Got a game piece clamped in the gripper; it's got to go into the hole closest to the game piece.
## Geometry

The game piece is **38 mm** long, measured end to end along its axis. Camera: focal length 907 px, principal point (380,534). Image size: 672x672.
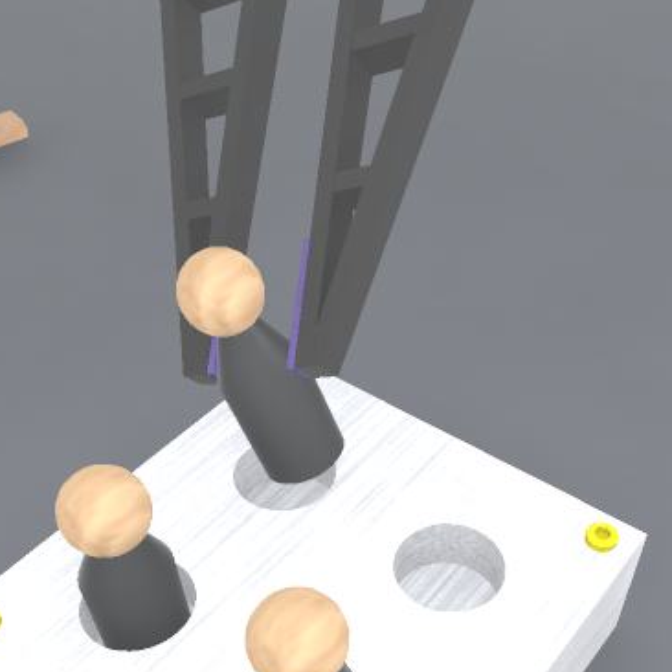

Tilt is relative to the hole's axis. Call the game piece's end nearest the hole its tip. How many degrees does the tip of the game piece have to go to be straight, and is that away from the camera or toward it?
12°, away from the camera

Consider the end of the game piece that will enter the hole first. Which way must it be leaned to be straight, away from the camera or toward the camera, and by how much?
Away from the camera, 12°

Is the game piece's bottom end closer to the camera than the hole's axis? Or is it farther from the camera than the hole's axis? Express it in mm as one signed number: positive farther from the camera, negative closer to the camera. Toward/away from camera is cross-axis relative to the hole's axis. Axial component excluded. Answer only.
-2.3

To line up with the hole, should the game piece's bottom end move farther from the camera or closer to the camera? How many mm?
2.3 mm farther

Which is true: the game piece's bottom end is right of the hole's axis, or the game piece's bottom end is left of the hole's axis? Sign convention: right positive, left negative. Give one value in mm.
3.9

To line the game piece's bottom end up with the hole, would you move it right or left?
left

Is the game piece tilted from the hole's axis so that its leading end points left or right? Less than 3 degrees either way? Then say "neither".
right

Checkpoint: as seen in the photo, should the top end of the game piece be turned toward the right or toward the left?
right
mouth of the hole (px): (284,472)
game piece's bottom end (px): (306,457)
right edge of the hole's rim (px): (335,466)
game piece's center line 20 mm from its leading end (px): (255,359)
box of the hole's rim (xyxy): [233, 436, 336, 510]
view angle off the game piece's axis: 58 degrees
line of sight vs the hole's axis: 44 degrees
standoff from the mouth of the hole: 5.3 mm
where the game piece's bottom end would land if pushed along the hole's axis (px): (308,479)
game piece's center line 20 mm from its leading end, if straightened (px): (296,364)
